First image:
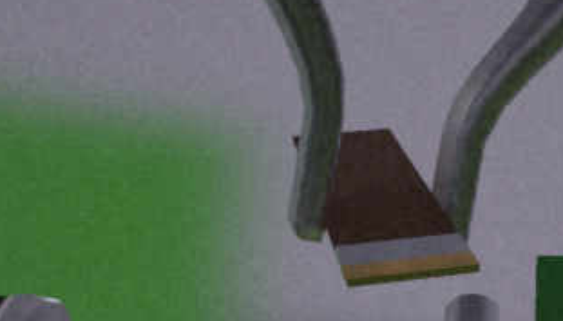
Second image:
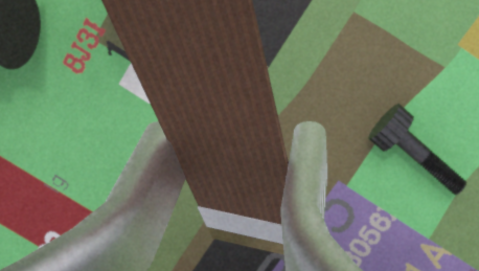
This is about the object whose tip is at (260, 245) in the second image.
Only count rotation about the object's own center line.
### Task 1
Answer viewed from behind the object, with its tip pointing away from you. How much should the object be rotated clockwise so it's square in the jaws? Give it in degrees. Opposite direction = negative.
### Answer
-15
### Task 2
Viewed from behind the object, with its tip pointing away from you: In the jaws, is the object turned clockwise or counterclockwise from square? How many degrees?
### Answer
clockwise, 15 deg
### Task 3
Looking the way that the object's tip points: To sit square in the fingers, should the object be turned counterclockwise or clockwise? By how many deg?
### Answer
counterclockwise, 15 deg
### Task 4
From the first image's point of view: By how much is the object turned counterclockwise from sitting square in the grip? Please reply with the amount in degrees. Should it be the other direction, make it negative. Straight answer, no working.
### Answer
15
